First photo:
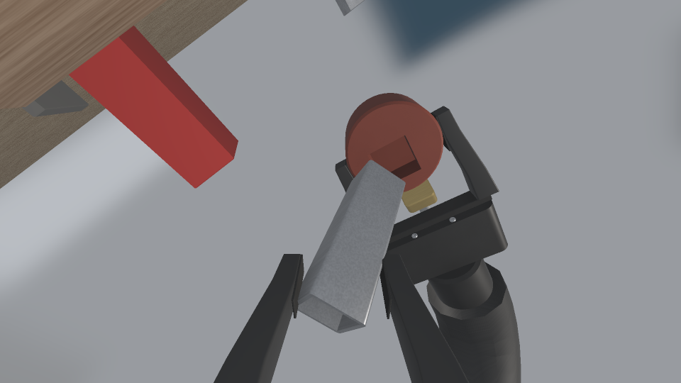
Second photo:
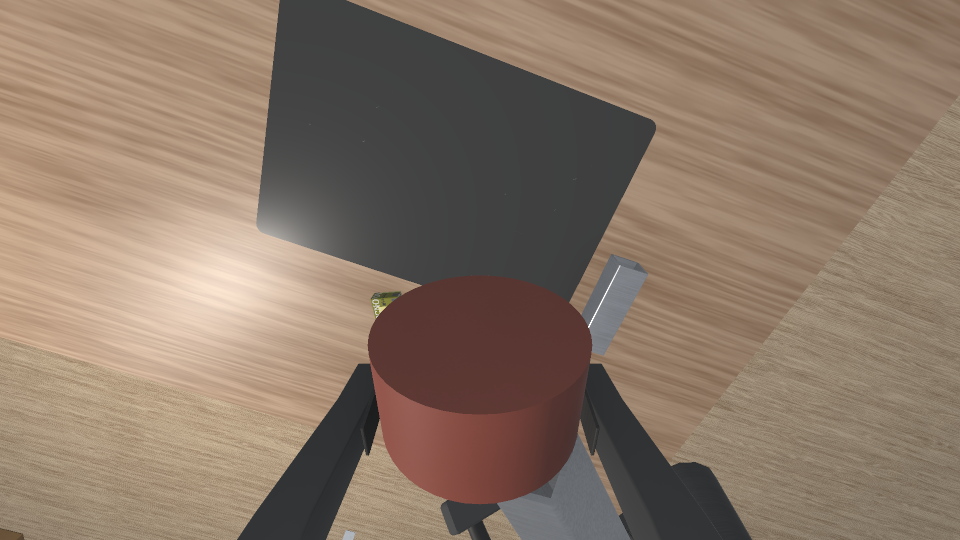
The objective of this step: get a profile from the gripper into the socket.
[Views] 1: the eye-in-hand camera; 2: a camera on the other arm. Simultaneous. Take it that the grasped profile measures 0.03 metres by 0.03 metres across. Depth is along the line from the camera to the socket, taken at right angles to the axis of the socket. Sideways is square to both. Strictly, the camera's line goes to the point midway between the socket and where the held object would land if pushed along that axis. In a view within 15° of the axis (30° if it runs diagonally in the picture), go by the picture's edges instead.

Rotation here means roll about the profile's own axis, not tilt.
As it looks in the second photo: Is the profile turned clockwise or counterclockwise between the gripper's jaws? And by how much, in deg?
counterclockwise, 27.1°

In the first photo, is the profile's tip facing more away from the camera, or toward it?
away

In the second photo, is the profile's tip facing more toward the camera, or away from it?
toward
